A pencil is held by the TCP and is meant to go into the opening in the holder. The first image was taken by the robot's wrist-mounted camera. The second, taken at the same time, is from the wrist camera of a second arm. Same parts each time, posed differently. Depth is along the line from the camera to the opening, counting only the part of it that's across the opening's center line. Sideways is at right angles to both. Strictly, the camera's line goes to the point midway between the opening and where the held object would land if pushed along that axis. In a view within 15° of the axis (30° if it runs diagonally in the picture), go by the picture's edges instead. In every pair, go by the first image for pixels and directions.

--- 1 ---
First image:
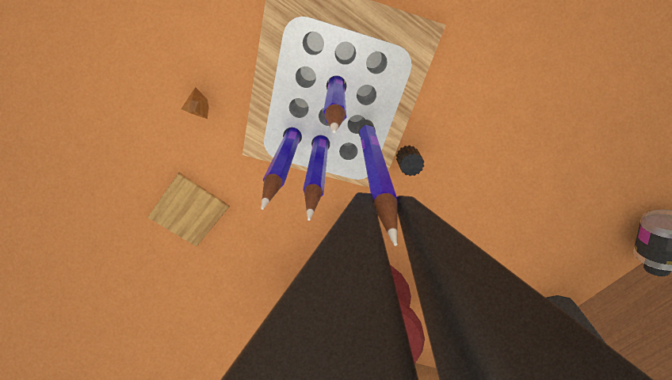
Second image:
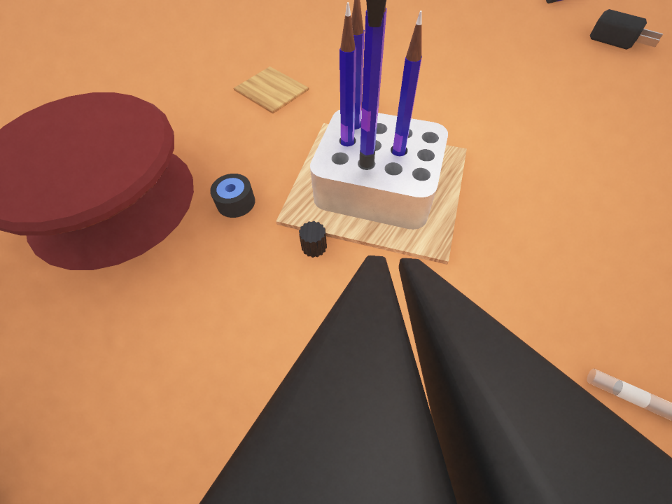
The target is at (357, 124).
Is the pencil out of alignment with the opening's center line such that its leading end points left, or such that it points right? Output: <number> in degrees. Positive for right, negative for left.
0

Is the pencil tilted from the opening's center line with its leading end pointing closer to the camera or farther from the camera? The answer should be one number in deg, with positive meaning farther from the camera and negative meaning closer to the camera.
0

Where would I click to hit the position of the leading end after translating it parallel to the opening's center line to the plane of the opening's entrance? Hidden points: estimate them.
(365, 124)

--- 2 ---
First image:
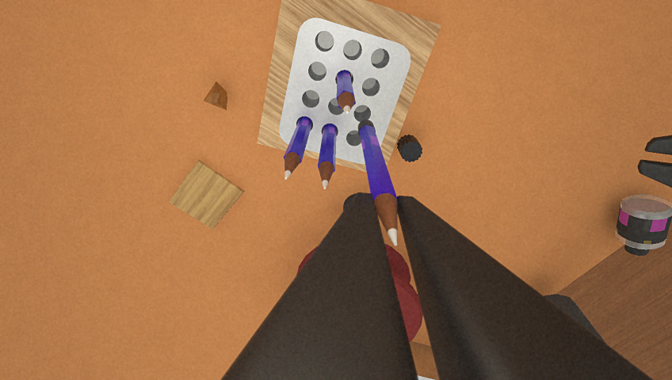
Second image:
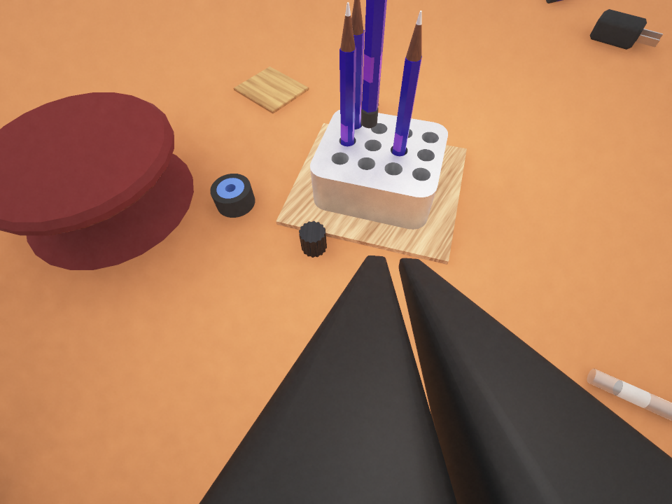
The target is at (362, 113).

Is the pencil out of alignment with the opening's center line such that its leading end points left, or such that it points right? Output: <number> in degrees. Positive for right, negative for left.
0

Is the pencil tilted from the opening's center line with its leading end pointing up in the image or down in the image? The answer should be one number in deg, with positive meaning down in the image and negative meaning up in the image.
0

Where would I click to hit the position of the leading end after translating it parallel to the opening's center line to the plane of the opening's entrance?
(362, 113)

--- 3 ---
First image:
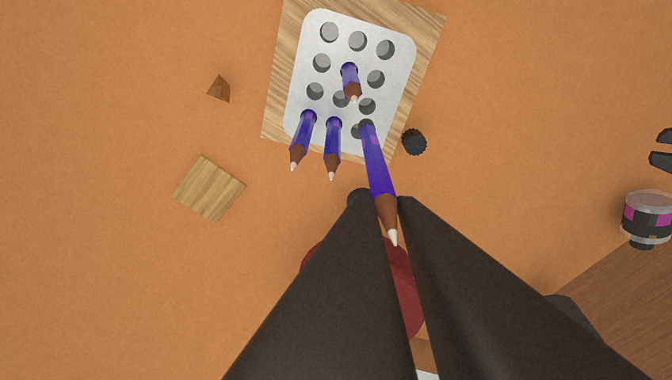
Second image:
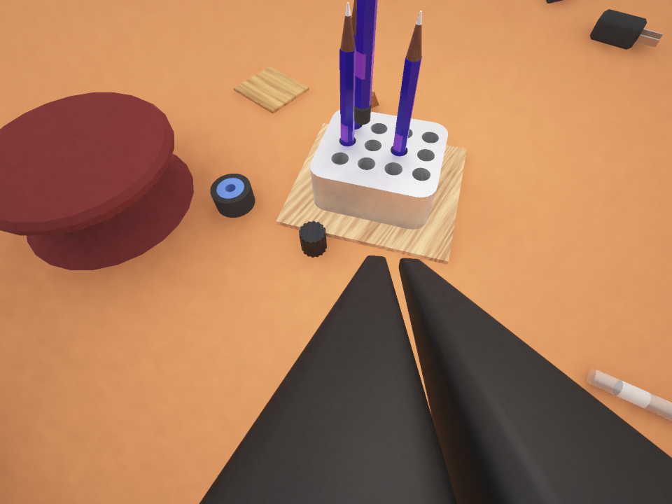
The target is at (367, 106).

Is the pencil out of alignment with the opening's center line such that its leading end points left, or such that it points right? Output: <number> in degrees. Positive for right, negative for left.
0

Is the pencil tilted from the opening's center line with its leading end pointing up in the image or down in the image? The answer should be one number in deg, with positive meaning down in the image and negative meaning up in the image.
0

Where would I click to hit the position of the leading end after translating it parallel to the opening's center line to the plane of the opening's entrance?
(362, 112)

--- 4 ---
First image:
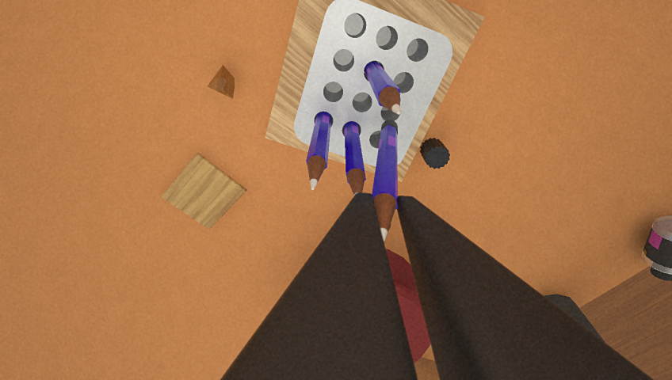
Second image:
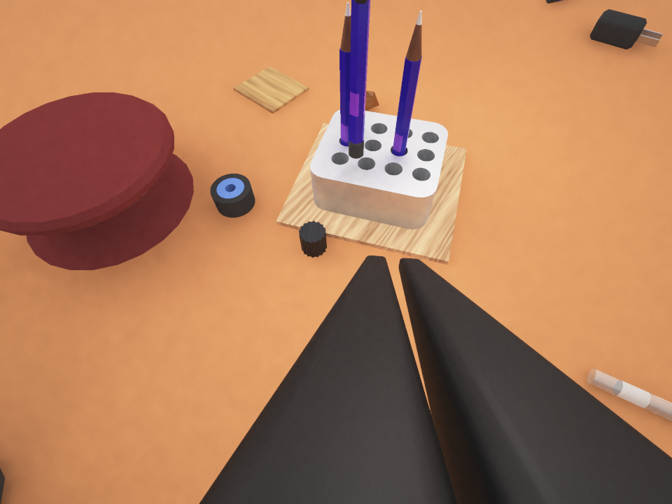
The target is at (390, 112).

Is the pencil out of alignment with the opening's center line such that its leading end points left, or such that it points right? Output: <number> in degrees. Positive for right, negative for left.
7

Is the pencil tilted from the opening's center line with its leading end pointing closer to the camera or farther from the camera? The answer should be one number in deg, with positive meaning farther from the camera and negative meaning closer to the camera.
5

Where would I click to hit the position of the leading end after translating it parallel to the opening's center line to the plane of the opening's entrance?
(388, 123)

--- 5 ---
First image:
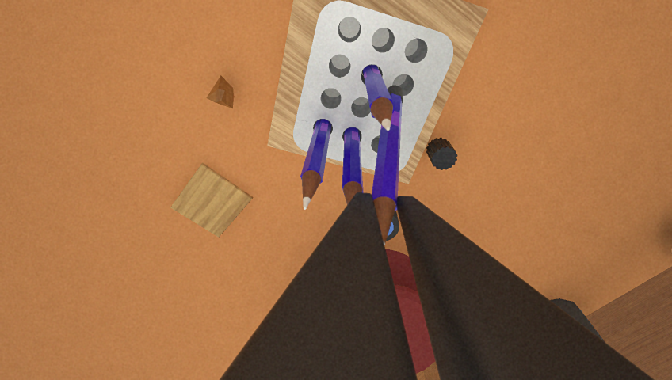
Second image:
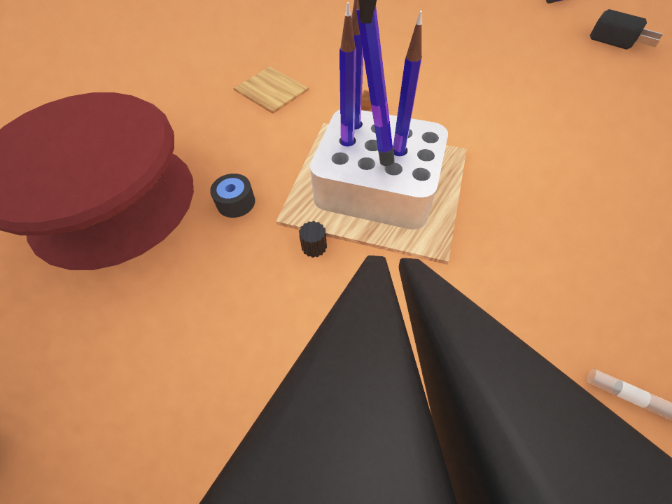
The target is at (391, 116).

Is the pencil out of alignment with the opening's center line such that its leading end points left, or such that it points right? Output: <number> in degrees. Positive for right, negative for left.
12

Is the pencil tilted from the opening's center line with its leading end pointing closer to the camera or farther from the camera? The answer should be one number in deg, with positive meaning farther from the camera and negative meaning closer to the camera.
-6

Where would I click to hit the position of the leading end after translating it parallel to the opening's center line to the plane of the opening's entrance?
(394, 92)

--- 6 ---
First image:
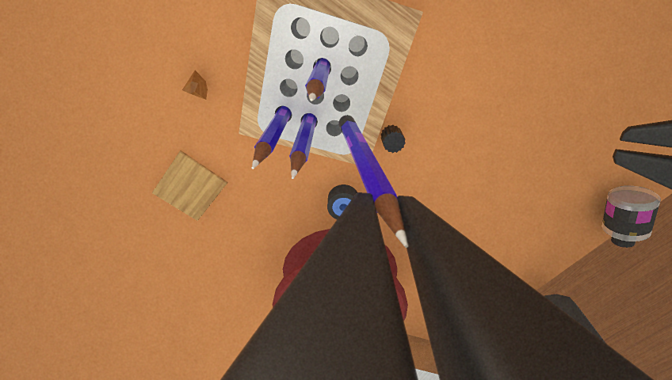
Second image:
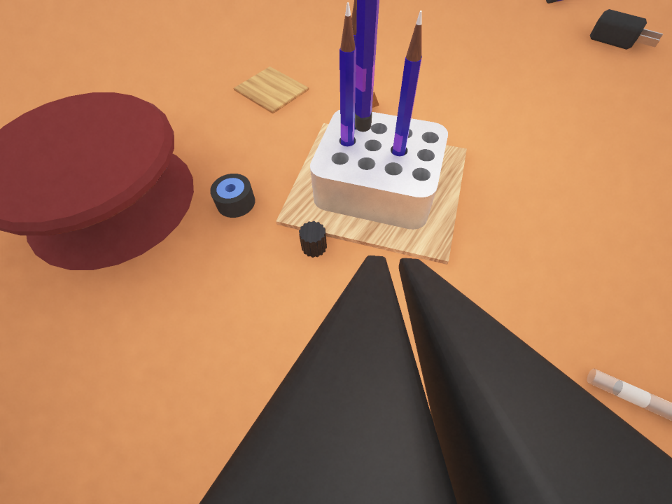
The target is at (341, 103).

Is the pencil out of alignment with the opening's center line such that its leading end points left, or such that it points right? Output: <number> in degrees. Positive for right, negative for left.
-8

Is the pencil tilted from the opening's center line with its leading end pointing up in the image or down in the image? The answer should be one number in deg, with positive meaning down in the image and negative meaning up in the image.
-1

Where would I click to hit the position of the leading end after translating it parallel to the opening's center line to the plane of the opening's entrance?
(345, 108)
